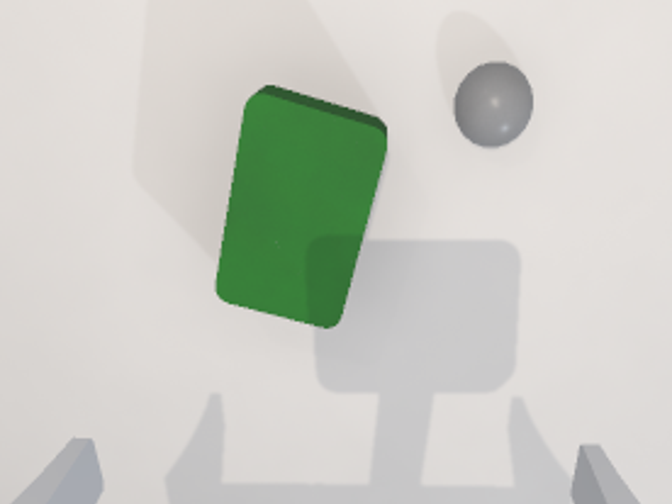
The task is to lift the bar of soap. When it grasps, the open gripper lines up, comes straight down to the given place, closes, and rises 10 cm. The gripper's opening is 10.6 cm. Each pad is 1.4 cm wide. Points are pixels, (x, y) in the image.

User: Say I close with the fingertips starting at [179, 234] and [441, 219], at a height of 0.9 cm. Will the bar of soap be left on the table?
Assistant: No.
